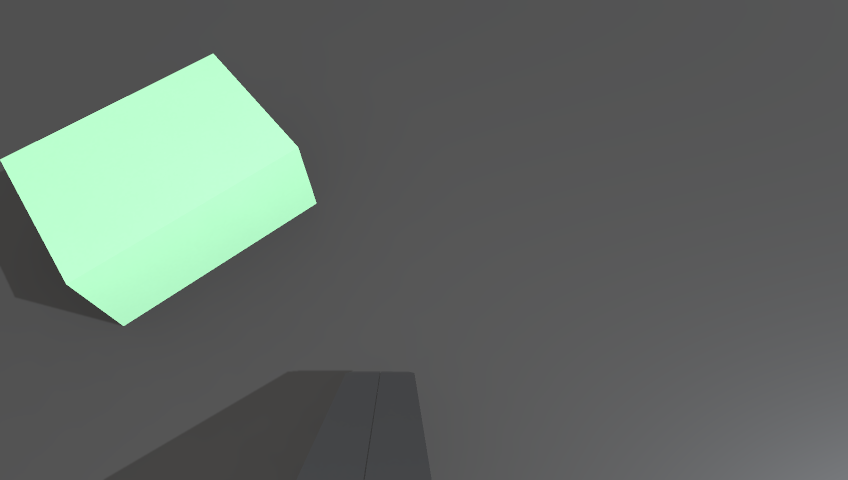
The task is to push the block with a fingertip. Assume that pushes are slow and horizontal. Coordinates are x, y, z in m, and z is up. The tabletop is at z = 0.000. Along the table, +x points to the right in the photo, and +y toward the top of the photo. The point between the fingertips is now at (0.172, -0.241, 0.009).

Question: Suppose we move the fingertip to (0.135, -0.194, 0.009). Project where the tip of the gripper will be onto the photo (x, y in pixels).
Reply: (240, 193)

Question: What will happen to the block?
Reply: It slides, and turns counterclockwise by about 10° (seen from above).
